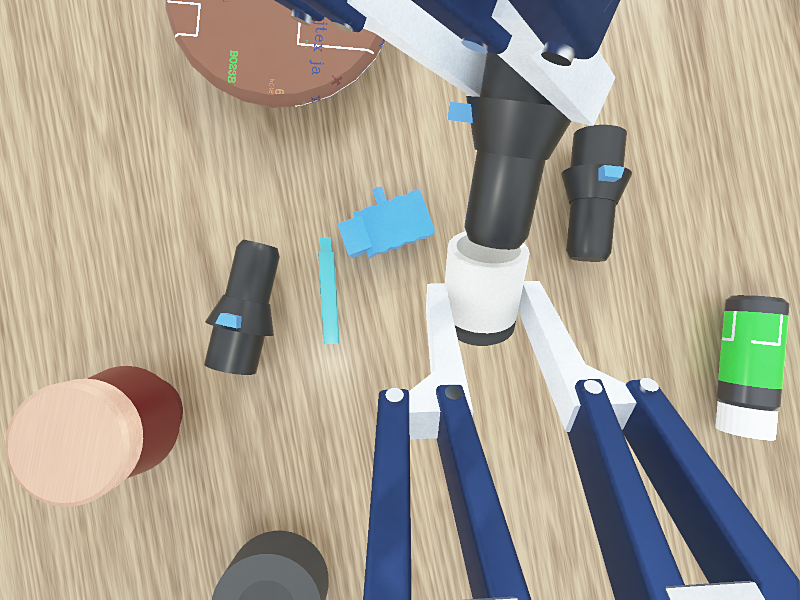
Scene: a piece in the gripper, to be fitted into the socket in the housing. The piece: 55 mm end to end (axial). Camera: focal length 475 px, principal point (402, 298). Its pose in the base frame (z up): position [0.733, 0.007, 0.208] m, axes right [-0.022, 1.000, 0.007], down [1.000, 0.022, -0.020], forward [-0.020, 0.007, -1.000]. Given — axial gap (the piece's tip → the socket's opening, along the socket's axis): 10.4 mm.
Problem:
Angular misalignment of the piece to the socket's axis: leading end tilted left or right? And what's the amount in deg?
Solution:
left, 3°

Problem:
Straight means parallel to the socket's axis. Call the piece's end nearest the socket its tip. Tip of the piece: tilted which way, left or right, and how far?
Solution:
3° to the left

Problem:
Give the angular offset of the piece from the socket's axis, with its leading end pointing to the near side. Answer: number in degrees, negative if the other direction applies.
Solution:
13

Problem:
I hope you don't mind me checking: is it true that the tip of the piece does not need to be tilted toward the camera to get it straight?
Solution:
Yes

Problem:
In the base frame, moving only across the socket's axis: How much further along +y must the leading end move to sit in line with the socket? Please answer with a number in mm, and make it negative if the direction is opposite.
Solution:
2.0

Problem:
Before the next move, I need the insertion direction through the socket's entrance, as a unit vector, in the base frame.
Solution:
[0.81, 0.00, -0.59]

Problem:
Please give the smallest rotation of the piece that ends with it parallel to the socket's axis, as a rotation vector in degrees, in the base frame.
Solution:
[3, 12, 4]

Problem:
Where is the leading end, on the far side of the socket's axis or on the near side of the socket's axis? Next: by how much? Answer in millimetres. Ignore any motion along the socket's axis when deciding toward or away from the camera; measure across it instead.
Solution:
near side, 15.9 mm

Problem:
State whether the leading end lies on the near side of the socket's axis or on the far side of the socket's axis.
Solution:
near side

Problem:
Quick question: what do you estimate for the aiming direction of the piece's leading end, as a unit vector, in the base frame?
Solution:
[0.91, -0.09, -0.40]

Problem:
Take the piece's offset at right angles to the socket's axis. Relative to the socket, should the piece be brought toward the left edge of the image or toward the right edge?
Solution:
It should be brought toward the left edge.

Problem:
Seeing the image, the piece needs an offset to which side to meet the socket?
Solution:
The left

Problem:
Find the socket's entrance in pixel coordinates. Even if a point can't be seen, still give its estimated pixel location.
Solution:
(488, 247)

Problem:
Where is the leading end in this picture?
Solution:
(493, 241)

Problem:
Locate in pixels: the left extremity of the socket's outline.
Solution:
(456, 243)

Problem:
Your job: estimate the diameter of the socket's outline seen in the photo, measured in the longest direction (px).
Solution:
65 px

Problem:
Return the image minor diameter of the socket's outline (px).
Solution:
30 px

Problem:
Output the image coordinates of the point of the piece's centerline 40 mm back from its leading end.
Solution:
(523, 91)

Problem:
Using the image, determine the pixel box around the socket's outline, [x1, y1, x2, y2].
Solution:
[456, 232, 520, 263]

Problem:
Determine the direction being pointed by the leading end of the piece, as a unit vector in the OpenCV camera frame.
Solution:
[-0.12, 0.92, 0.38]

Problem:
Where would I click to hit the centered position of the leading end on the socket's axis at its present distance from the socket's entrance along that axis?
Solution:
(492, 218)

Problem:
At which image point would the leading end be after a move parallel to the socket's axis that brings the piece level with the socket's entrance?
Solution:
(489, 272)

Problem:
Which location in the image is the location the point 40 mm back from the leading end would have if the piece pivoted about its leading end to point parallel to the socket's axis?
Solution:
(515, 93)

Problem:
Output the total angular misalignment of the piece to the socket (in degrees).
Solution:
13°
